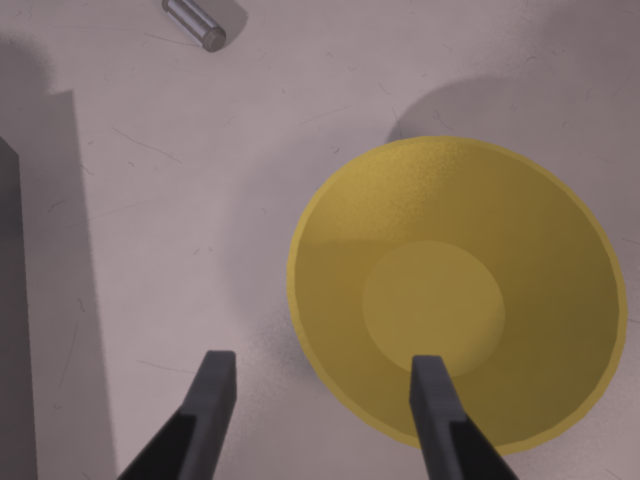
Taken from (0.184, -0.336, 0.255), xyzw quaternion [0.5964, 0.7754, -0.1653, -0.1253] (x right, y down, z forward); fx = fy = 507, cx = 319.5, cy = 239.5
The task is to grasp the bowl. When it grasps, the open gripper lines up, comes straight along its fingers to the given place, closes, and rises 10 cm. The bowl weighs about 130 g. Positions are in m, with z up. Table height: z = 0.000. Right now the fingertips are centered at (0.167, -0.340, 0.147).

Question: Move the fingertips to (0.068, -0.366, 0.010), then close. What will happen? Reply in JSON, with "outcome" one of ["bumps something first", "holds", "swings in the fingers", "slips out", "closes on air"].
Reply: {"outcome": "bumps something first"}

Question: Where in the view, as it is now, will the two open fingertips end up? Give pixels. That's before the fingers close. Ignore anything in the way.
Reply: (288, 221) and (355, 222)
